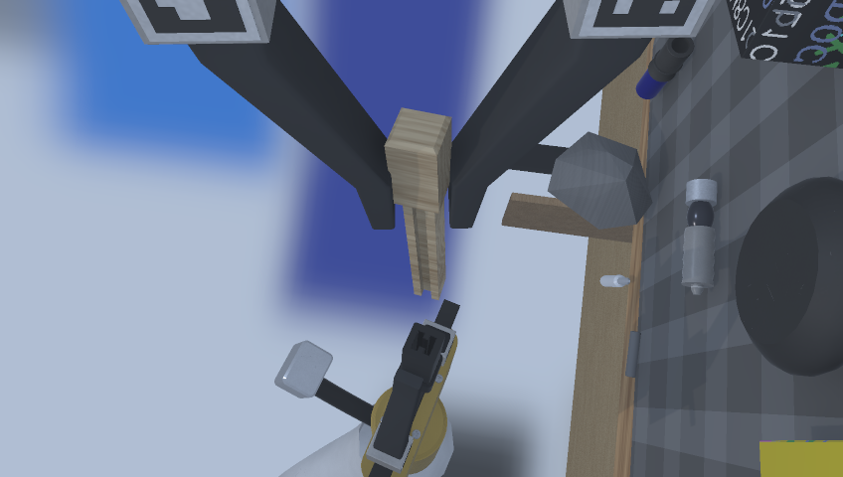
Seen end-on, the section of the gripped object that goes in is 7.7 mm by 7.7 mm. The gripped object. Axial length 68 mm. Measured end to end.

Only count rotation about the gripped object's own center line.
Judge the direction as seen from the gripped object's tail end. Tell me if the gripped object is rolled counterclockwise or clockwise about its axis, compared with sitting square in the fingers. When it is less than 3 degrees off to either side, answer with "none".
Clockwise

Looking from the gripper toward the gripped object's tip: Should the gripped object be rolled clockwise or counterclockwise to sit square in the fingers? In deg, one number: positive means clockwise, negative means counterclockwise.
-17.8

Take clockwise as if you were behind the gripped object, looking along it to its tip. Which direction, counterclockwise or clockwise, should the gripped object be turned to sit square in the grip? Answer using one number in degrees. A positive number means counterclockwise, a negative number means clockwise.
+17.8

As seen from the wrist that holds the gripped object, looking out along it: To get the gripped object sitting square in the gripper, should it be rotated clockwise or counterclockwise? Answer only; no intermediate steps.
Counterclockwise
